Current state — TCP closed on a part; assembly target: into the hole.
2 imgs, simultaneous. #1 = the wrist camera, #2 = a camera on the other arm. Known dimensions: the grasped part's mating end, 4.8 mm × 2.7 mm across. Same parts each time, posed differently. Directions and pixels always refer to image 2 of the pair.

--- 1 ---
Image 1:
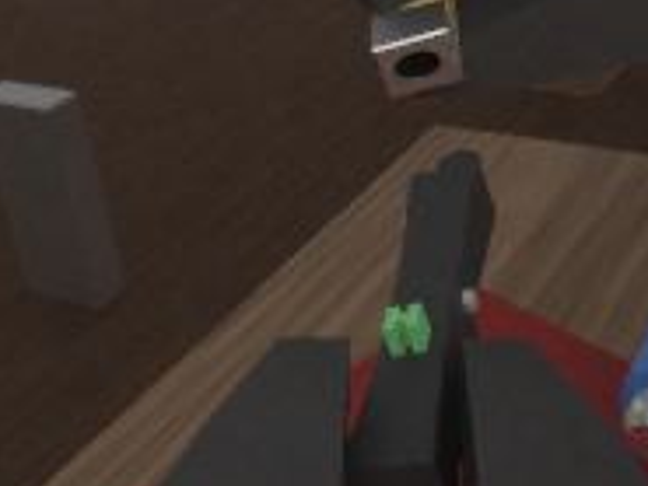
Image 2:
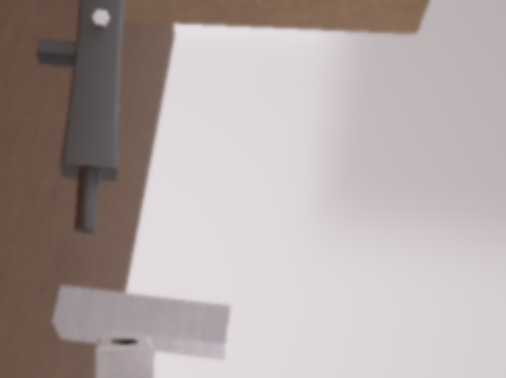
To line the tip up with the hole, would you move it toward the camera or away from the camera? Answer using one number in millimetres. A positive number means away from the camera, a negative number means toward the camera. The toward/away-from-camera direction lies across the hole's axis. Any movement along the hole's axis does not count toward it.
3.0
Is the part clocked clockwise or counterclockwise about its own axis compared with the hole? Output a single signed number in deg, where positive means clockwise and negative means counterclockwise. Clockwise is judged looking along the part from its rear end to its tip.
-1.0
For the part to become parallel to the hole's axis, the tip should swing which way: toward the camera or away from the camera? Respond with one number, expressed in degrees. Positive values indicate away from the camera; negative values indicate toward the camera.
7.4
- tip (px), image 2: (84, 230)
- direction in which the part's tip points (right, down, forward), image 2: [-0.08, 0.99, -0.07]

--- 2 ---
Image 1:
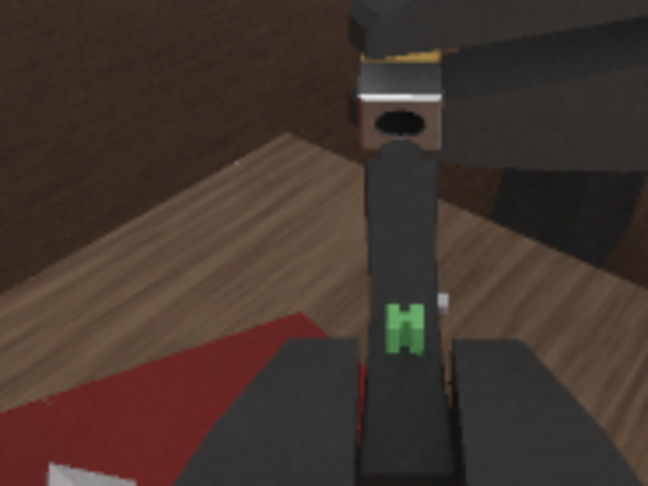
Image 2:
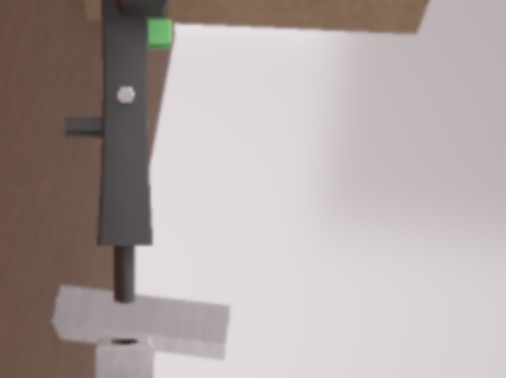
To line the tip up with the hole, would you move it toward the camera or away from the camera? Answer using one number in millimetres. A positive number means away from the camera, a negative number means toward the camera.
0.0
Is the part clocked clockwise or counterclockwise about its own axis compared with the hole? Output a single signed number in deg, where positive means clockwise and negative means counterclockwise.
0.0
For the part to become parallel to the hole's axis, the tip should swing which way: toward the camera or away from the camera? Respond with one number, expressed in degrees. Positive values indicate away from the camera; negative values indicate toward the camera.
0.0
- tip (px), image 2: (124, 301)
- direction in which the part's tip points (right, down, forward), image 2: [0.00, 1.00, 0.06]

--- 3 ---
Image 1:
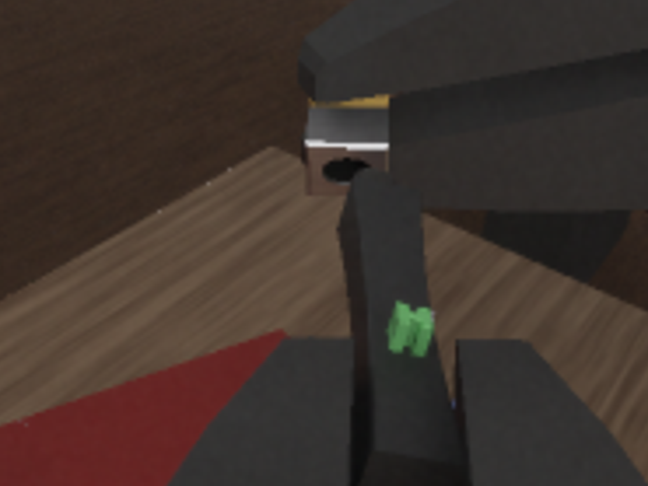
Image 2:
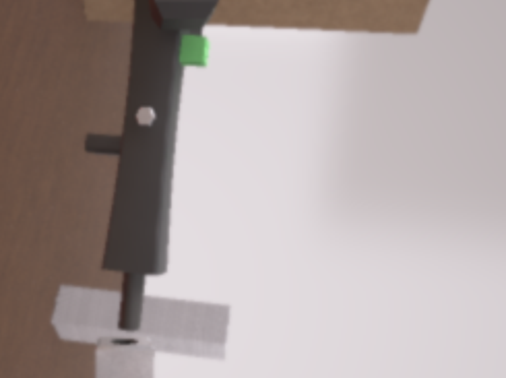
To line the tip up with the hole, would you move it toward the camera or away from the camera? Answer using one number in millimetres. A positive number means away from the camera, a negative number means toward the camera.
3.1
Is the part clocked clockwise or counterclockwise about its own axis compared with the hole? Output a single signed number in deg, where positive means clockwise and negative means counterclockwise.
15.0
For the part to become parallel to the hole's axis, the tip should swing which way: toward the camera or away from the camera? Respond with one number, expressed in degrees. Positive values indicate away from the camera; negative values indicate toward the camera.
-3.2
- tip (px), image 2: (128, 328)
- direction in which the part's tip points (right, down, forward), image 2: [-0.10, 0.99, 0.12]

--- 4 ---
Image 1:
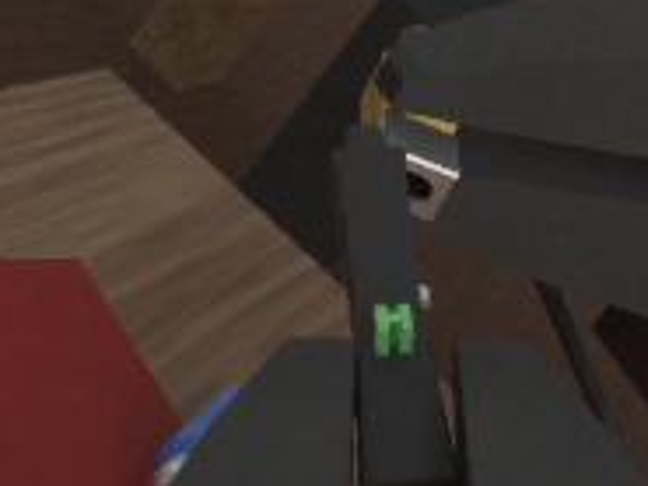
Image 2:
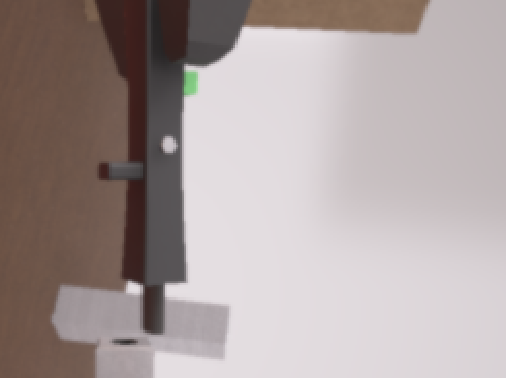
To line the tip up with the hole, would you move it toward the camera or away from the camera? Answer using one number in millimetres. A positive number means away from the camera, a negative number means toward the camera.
-7.7
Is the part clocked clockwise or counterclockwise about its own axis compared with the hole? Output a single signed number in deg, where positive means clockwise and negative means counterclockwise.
-24.2
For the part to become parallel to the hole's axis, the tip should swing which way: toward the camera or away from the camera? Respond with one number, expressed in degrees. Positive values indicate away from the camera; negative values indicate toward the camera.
-6.0
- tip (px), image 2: (153, 331)
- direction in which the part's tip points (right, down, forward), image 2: [0.00, 0.99, 0.16]

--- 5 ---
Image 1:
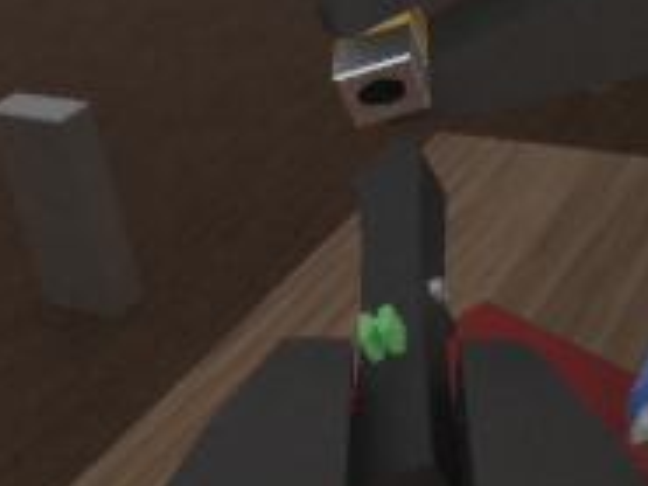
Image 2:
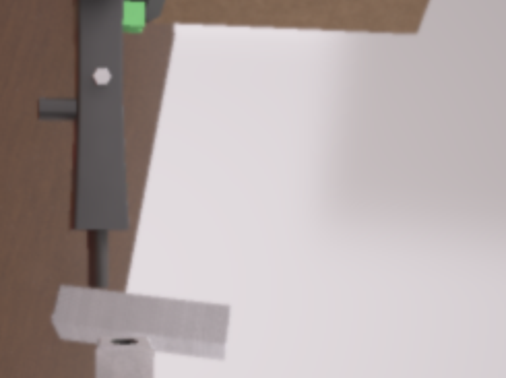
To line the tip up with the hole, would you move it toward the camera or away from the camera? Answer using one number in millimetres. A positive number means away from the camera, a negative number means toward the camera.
1.1
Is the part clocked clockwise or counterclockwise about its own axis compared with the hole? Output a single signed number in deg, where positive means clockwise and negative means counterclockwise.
-7.7
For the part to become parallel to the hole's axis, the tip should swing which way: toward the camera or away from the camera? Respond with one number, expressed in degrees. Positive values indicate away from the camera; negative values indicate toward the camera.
0.0
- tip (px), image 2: (98, 286)
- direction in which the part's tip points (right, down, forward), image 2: [0.00, 1.00, 0.06]

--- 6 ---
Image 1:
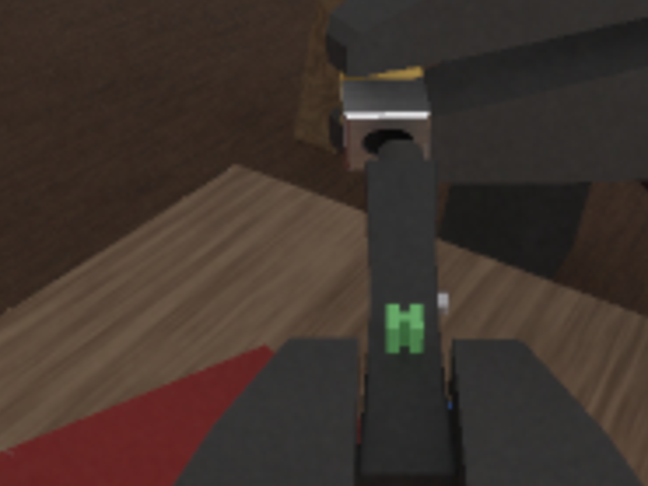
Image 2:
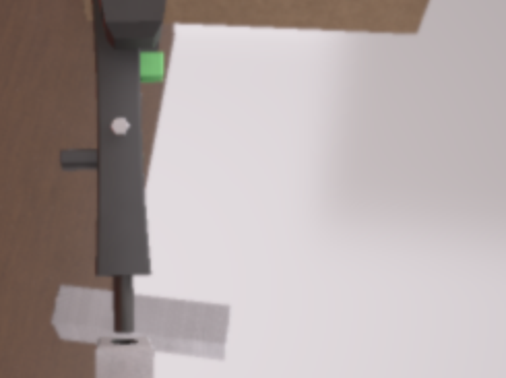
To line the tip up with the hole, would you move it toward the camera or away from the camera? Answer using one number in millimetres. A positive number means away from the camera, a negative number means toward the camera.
1.3
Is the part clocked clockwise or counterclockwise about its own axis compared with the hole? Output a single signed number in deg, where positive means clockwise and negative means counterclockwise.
0.3
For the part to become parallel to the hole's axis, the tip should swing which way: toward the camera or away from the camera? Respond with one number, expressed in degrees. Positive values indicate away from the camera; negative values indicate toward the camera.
4.0
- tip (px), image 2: (124, 332)
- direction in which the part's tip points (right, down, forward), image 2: [0.02, 1.00, -0.01]
